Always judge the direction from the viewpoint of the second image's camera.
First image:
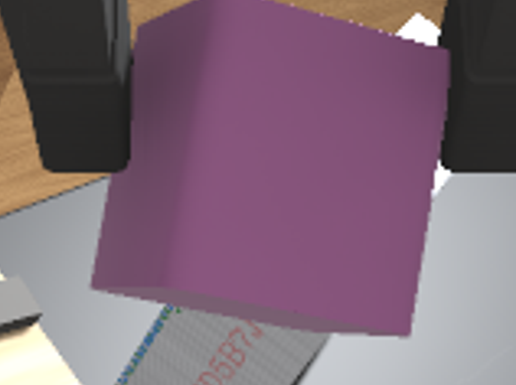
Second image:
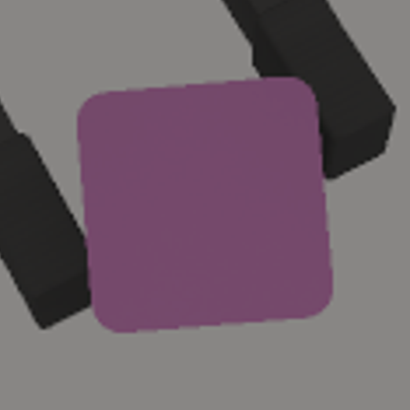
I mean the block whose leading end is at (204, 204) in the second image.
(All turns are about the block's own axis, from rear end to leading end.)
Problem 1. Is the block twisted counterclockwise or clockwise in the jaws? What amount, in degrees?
22° clockwise
